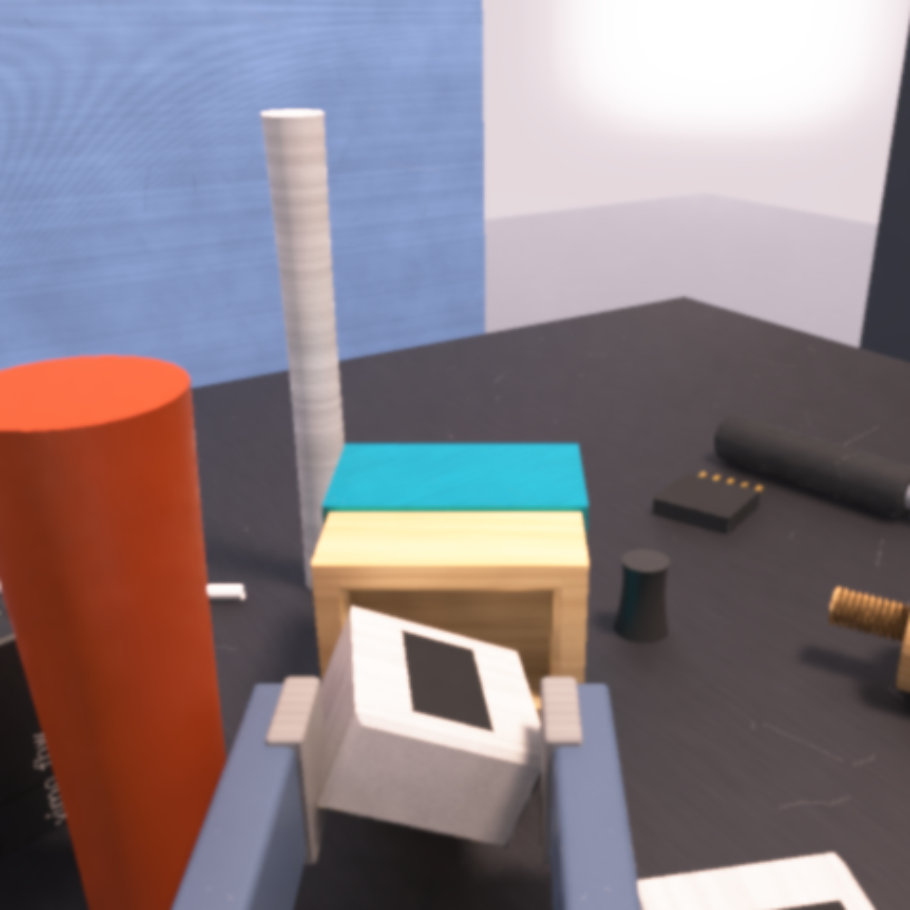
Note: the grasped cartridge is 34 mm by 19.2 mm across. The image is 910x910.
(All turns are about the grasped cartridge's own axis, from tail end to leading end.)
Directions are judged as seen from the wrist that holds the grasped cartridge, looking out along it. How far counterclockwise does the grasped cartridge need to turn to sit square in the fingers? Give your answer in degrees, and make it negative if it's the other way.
22.2

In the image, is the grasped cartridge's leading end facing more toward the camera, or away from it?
Away

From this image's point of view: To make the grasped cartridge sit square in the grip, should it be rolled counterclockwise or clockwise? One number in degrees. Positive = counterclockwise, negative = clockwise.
22.2

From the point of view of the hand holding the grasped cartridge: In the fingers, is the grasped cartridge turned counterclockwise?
No
